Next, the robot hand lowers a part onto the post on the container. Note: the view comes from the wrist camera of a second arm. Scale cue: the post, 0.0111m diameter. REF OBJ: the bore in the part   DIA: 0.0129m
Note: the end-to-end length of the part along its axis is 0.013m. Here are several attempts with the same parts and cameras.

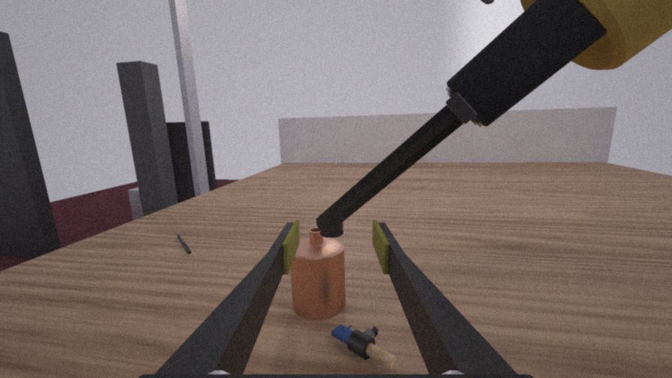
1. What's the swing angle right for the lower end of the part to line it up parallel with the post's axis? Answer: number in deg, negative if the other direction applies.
0
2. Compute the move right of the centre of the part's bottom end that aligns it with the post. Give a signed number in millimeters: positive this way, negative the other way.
-11.6

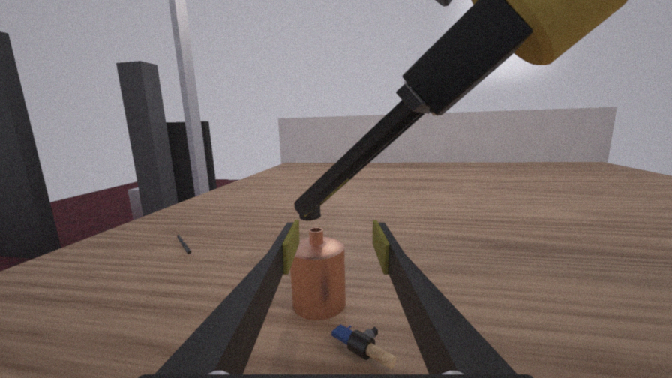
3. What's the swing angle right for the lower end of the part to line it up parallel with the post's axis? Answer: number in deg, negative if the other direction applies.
-2
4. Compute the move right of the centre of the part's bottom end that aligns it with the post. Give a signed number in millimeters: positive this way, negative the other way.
3.9

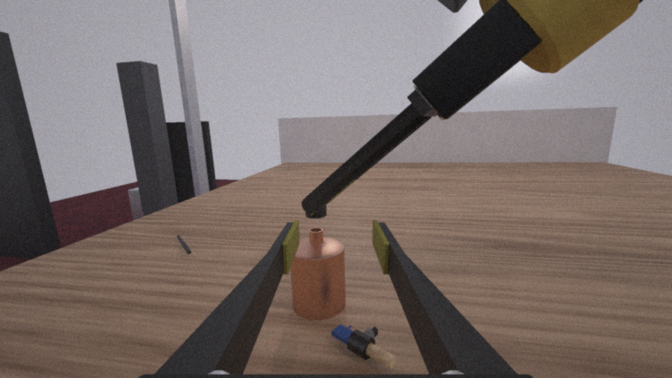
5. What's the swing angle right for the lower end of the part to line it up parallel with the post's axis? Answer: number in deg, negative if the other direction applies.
0
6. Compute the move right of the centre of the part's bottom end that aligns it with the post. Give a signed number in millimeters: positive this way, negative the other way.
-0.8

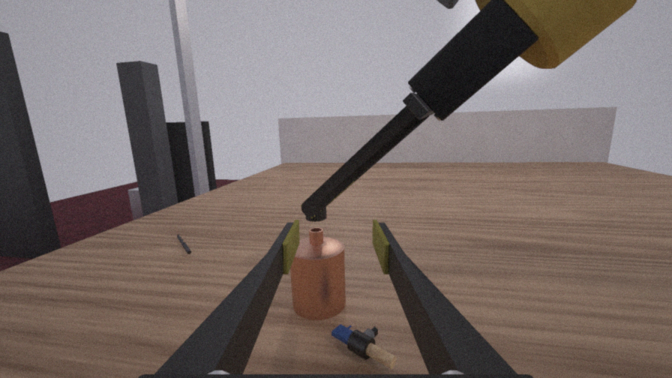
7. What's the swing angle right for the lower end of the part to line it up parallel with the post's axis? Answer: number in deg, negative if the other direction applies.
-1
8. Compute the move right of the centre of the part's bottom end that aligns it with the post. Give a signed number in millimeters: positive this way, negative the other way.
-0.7

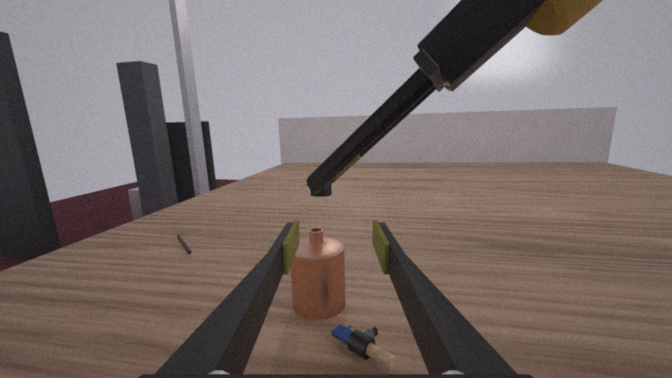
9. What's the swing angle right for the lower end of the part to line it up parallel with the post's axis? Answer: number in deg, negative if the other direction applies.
1
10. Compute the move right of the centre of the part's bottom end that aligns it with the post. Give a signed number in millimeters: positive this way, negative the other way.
-5.3

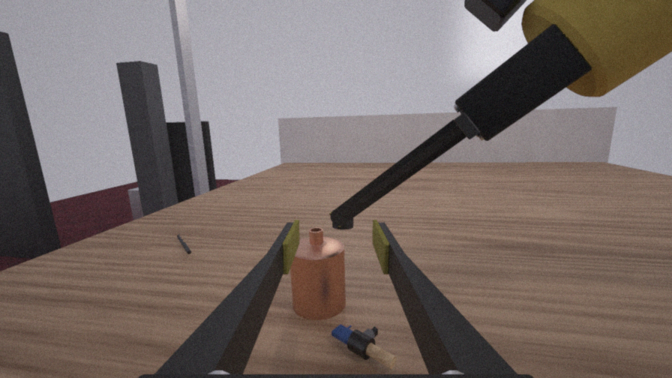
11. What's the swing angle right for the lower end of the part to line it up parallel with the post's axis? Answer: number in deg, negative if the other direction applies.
2
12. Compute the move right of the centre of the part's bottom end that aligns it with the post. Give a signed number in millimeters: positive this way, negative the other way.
-21.2
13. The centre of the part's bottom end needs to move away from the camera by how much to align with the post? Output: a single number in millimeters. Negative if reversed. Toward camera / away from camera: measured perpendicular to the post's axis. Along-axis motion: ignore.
2.5

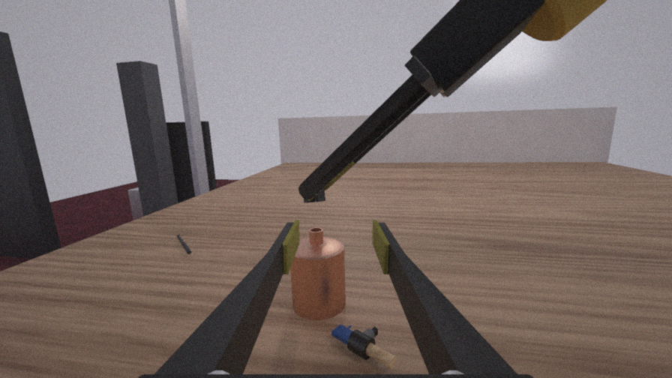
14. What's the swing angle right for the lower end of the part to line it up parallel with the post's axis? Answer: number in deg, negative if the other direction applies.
-2
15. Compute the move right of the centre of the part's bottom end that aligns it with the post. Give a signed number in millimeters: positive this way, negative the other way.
-0.1

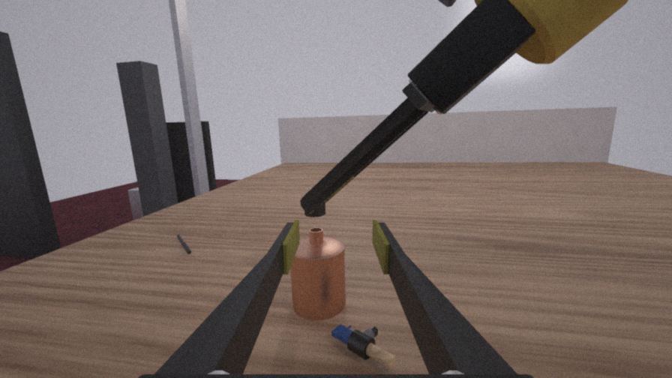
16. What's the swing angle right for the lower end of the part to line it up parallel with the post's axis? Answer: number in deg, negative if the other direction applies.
0
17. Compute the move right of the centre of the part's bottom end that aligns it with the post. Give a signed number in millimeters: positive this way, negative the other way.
0.0
